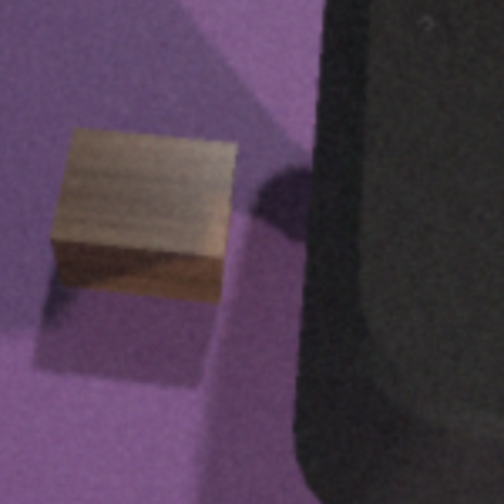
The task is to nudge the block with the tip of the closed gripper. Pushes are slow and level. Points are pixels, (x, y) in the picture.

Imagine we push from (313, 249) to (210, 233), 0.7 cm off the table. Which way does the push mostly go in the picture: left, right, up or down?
left

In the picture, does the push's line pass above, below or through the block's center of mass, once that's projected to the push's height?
Through it

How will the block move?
It slides along with almost no turn.
